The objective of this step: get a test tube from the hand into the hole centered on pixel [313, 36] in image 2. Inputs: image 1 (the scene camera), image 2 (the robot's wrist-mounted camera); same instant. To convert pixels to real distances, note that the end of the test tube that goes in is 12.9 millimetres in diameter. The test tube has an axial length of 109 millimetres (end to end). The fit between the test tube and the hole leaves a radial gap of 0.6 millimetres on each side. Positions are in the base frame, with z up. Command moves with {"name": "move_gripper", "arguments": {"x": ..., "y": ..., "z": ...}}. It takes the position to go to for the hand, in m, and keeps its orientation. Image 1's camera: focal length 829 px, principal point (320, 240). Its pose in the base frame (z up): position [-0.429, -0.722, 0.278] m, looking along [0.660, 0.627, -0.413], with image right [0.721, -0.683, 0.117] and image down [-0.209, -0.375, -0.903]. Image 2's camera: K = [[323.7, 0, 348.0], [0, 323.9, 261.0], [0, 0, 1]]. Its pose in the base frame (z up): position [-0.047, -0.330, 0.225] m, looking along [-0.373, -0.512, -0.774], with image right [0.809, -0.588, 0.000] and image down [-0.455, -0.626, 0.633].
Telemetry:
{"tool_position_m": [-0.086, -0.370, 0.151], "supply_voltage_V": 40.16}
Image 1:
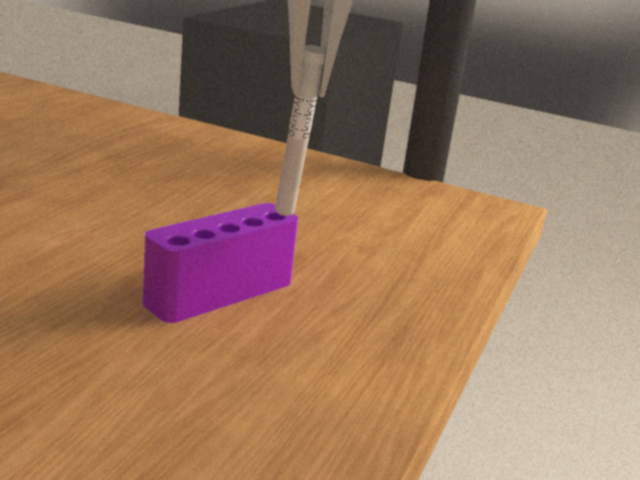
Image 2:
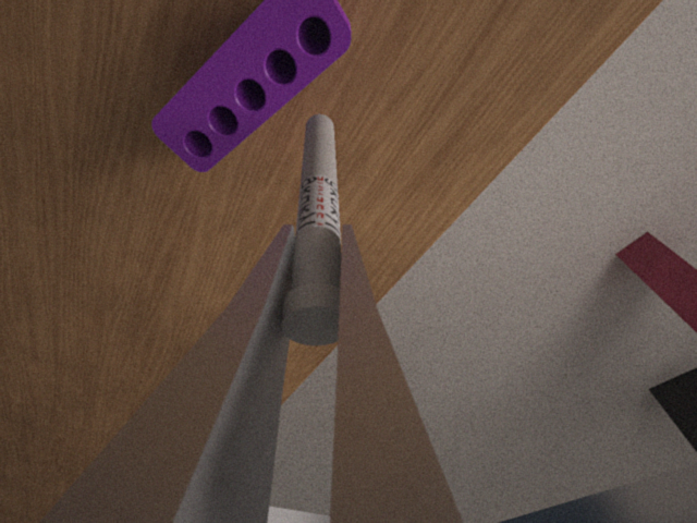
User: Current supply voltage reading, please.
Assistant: 40.16 V

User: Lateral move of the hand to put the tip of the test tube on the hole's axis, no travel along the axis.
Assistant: {"name": "move_gripper", "arguments": {"x": -0.068, "y": -0.342, "z": 0.151}}
